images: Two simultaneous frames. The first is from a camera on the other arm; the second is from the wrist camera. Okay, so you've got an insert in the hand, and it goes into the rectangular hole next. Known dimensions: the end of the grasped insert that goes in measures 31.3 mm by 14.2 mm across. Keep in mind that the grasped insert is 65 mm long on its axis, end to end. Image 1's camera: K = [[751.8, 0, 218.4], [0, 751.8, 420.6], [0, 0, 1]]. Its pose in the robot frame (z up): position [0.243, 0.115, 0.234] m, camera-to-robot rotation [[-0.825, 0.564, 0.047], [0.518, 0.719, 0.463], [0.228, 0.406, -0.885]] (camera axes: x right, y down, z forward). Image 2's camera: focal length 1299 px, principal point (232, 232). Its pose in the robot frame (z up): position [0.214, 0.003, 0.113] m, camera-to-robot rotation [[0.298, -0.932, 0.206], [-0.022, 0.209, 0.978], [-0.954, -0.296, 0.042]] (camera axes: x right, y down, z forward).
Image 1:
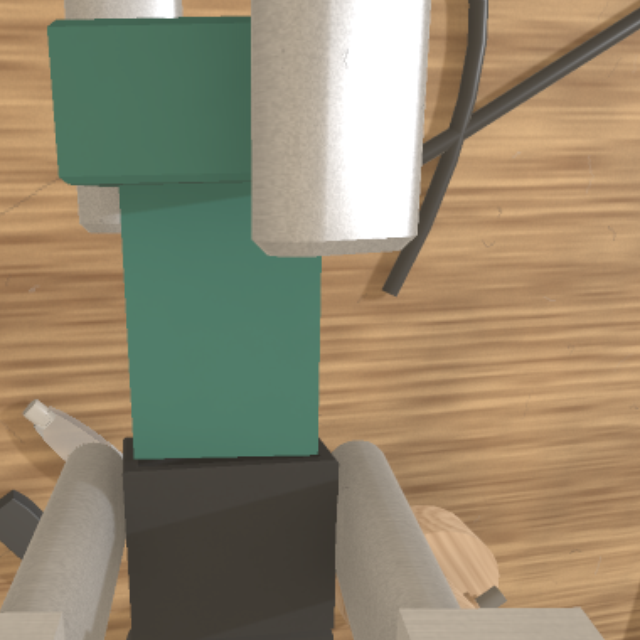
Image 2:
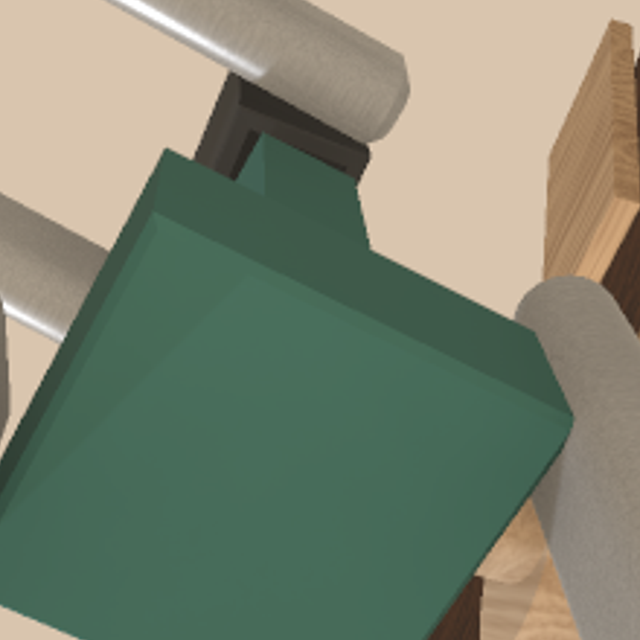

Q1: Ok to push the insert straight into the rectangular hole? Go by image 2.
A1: No. Turn the insert 6° counterclockwise, as seen from its tail end. Then push it straight in.
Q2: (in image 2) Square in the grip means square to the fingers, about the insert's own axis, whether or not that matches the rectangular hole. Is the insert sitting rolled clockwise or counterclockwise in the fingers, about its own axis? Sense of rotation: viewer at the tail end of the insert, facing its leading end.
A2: Clockwise
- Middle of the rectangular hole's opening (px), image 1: (225, 448)
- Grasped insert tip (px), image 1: (225, 443)
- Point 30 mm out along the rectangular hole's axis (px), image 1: (222, 279)
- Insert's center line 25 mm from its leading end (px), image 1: (222, 304)
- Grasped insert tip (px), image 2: (254, 249)
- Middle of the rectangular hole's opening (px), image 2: (254, 247)
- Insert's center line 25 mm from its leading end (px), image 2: (255, 327)
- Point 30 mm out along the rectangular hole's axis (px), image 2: (255, 343)
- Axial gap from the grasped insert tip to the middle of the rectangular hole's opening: 0.8 mm
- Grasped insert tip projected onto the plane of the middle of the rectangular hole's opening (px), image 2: (254, 247)
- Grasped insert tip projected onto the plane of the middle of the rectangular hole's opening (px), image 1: (225, 448)
